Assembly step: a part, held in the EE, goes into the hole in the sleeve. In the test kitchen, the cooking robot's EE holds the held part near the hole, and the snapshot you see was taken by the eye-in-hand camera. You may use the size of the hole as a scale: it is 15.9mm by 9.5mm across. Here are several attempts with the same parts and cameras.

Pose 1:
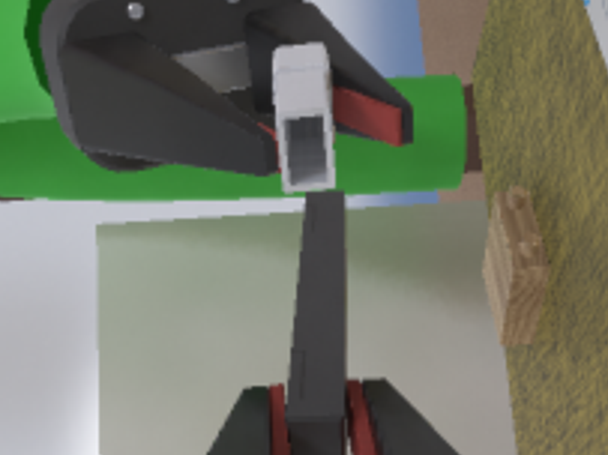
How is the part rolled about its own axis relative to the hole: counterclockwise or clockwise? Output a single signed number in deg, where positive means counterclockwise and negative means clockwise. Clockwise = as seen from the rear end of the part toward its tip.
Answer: -3
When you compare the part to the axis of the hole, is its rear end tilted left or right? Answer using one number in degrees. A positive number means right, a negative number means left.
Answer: -3
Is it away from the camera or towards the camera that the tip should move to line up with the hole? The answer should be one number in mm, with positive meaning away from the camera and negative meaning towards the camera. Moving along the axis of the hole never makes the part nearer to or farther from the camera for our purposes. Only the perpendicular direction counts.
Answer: -3.8
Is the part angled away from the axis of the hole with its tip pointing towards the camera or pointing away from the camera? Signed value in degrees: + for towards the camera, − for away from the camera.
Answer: +2
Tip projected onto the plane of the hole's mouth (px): [321, 165]
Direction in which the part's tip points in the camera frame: [0.03, -0.57, 0.82]
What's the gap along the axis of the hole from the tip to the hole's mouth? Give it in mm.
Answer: Hard to tell at this size: about 28 to 54 mm. A closer look would help.

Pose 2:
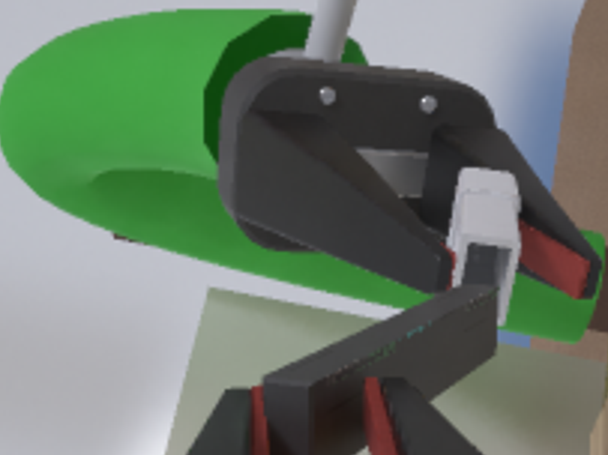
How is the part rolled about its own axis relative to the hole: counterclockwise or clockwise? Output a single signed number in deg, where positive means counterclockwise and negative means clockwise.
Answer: +9
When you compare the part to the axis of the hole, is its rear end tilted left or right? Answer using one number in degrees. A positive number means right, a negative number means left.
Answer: -18
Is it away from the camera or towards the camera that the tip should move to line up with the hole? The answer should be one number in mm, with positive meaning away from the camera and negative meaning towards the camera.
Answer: -3.7
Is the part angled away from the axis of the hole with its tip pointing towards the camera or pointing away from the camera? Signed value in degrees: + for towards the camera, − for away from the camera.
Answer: -8
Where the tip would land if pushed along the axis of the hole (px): [479, 296]
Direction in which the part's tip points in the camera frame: [0.45, -0.30, 0.84]
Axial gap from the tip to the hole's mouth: 15.9 mm

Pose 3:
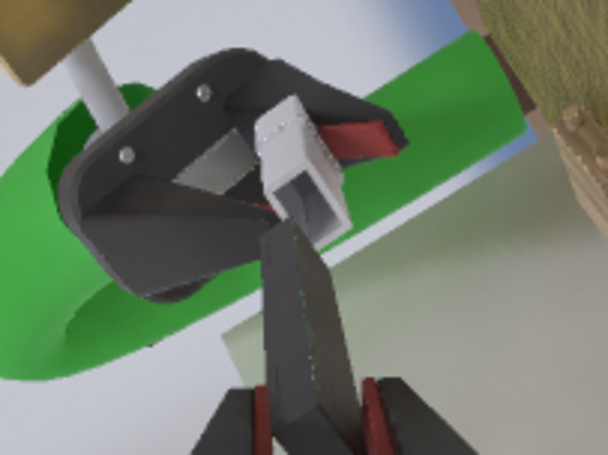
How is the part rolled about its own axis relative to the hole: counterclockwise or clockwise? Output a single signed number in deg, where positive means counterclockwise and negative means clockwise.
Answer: +1
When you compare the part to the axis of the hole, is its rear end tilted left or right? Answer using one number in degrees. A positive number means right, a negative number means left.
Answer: 0
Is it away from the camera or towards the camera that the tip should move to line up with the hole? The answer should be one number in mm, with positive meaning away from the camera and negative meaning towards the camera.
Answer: -0.4
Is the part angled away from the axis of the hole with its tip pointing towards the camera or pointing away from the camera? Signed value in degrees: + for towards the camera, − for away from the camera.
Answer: 0
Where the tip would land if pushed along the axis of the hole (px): [290, 213]
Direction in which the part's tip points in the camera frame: [-0.06, -0.50, 0.87]
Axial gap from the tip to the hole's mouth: 28.5 mm

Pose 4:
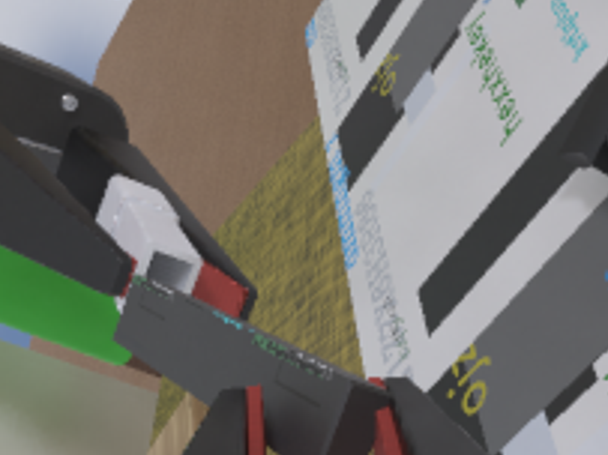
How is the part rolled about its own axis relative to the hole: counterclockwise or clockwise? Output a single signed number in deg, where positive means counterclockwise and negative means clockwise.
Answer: -1
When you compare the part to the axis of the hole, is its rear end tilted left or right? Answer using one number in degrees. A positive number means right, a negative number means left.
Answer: +14
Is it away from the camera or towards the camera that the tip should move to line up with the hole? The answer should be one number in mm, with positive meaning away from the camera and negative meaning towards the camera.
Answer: +4.0
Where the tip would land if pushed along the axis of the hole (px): [128, 285]
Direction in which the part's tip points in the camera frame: [-0.48, -0.32, 0.82]
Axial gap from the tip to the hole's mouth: 20.2 mm

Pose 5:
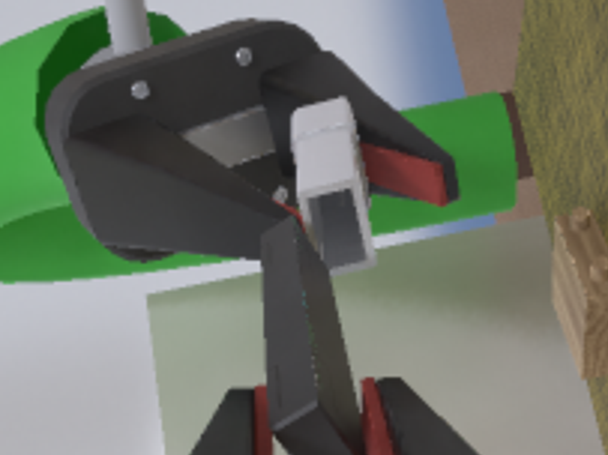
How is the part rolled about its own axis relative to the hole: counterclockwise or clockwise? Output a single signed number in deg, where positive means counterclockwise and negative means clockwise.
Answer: +19
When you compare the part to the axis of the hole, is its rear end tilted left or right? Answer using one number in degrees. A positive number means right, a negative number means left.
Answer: +3
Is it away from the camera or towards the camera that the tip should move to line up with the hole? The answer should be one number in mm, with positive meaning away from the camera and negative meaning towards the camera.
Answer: -4.3
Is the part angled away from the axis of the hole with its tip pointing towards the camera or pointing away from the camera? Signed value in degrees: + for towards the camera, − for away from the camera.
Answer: -1
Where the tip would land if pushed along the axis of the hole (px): [294, 251]
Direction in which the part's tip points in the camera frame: [-0.06, -0.50, 0.87]
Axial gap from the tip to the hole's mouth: 0.4 mm

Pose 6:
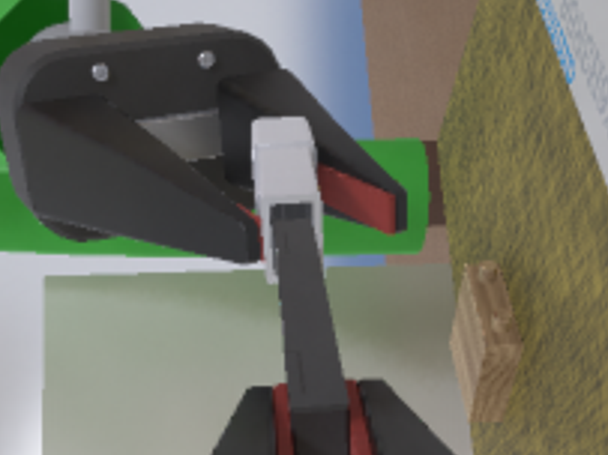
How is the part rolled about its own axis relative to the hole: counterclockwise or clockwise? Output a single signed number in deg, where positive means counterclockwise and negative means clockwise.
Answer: 0
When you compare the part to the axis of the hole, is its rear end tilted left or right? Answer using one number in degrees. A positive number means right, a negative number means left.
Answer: 0
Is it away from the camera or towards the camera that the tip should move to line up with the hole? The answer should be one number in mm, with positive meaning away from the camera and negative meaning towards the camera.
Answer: 0.0
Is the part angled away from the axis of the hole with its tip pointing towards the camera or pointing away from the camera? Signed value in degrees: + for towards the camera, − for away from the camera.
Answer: 0
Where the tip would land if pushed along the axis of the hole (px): [293, 239]
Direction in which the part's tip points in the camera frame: [-0.06, -0.50, 0.87]
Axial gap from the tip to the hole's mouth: 8.6 mm

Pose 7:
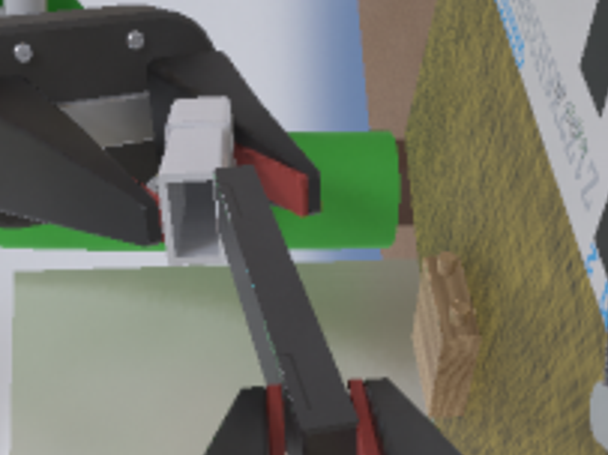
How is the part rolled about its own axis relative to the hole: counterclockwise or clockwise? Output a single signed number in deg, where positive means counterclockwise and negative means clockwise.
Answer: 0
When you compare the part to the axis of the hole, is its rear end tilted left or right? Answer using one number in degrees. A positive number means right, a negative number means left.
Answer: +10
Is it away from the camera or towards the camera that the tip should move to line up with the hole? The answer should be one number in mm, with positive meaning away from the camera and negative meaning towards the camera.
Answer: +6.7
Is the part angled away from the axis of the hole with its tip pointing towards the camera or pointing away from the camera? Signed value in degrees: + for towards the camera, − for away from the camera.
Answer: +8
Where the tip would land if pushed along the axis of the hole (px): [235, 192]
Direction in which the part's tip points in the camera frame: [-0.21, -0.62, 0.75]
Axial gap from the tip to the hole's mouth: 4.6 mm

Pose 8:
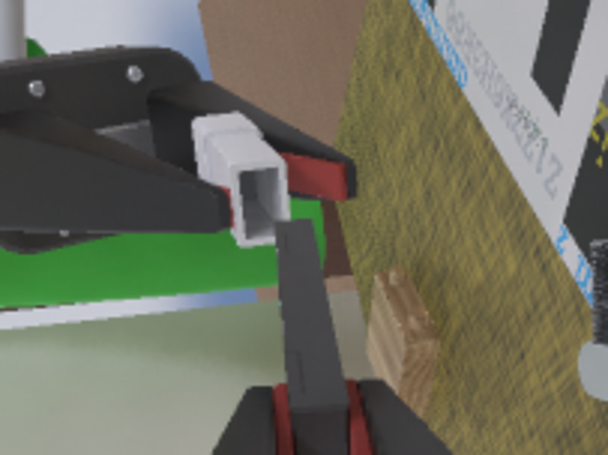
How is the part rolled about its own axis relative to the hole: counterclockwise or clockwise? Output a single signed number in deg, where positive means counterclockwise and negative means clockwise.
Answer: -2
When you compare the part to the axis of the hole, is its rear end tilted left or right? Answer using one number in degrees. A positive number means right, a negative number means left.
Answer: -8
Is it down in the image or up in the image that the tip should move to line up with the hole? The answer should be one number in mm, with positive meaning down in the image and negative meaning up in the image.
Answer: -4.0
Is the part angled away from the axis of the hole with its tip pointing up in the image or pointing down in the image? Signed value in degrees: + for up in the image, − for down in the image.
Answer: +4
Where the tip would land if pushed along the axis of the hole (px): [270, 220]
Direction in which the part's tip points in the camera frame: [-0.06, -0.50, 0.87]
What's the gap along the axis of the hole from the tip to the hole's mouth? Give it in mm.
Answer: Hard to tell from nearly end-on: about 18 to 43 mm. A side view would help.
